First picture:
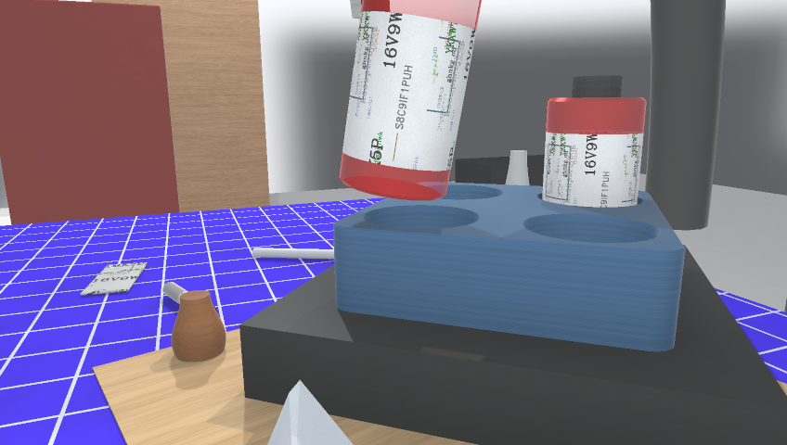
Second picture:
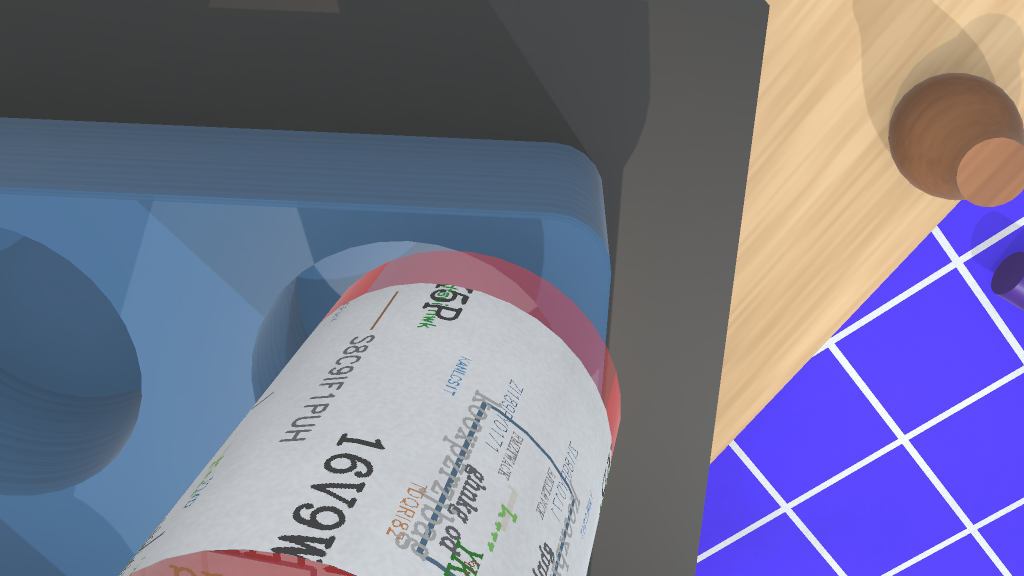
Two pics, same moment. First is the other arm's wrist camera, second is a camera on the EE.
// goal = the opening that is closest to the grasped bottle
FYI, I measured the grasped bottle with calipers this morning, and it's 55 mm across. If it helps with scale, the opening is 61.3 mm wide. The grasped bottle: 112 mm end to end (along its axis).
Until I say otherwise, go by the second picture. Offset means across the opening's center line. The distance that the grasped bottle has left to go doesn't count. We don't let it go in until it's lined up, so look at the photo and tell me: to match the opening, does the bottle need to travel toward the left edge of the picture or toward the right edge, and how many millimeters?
Toward the left edge, 10.6 mm

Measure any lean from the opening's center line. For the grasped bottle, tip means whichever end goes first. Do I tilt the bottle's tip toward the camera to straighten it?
No.

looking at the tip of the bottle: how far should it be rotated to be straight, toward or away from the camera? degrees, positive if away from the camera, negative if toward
+2°

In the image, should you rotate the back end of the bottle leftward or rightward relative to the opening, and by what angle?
Rightward, 9°

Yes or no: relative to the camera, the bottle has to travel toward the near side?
No
